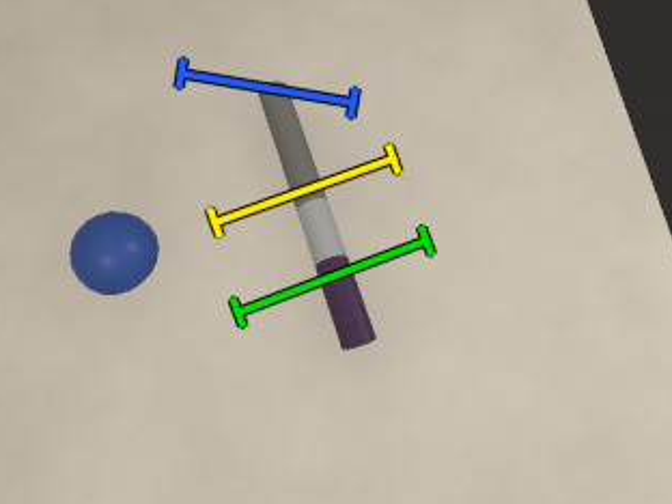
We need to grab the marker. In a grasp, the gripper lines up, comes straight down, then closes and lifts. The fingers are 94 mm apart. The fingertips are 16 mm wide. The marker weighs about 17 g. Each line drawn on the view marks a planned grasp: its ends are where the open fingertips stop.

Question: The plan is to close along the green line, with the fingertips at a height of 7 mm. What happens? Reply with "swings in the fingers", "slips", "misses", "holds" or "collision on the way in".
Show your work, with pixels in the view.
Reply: Open fingertips: (237, 312) and (426, 240)
Way in: clear.
The fingers overlap it by 9 mm from their tips.
Width at the pads: 16 mm
Once gripped, the pads press on it head-on.
Weight: about 17 g
Center of mass: (312, 207), 34 mm horizontally from the middle of where it's gripped
The pads can hold that.
Answer: holds
